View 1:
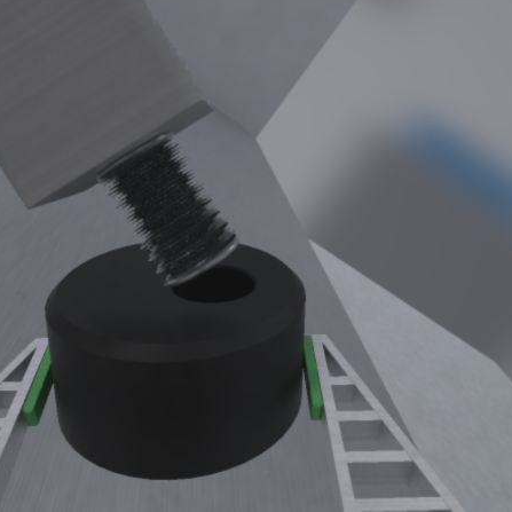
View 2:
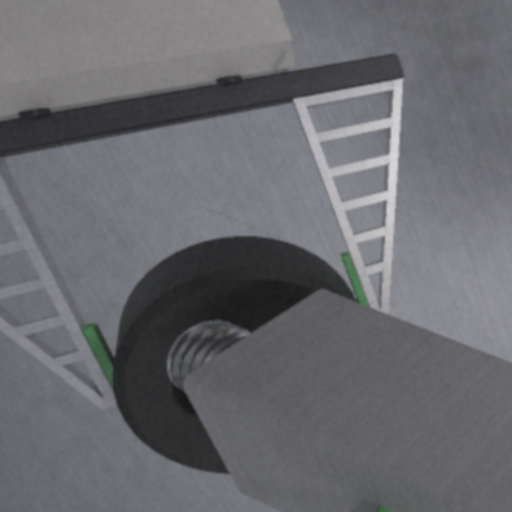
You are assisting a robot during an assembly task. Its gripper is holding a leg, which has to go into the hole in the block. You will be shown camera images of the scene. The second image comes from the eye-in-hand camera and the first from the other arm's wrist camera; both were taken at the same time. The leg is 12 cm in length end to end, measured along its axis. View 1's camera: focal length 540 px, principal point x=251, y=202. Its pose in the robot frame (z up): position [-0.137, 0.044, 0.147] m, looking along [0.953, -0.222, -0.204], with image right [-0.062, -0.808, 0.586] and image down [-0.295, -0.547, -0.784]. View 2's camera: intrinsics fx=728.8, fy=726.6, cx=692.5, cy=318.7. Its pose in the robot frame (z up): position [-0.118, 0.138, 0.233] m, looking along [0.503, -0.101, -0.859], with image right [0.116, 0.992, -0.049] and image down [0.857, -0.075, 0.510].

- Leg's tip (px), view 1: x=204, y=263
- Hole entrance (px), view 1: x=213, y=282
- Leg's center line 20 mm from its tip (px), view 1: x=142, y=167
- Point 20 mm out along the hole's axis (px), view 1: x=211, y=188
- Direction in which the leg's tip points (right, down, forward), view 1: [0.52, 0.84, 0.11]
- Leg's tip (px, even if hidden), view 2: x=204, y=356
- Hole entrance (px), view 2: x=221, y=386
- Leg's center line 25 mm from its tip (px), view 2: x=293, y=394
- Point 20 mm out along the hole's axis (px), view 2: x=226, y=430
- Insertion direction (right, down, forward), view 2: [-0.54, -0.37, 0.76]
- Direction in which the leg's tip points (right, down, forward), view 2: [-0.90, -0.28, 0.32]
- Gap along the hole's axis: 9.5 mm
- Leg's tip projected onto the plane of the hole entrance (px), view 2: x=202, y=337
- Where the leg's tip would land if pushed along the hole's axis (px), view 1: x=205, y=311
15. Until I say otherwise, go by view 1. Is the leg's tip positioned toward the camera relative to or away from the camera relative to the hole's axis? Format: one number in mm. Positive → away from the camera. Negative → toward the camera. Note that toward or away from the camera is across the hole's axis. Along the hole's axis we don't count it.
-12.2
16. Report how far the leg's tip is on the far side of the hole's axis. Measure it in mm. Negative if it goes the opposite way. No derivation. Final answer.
-12.2
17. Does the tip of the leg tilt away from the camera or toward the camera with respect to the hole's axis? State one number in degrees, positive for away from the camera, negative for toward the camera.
-13
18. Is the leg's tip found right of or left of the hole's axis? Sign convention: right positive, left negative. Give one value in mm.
-1.6
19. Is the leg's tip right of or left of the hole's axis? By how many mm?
Left, 1.6 mm
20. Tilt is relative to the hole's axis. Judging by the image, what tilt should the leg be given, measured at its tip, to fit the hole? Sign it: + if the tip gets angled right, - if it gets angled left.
-31°
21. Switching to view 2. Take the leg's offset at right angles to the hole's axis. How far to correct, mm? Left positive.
-2.4 mm
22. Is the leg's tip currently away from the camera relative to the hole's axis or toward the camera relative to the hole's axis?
Toward
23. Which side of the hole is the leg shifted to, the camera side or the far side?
The camera side, 12.0 mm.
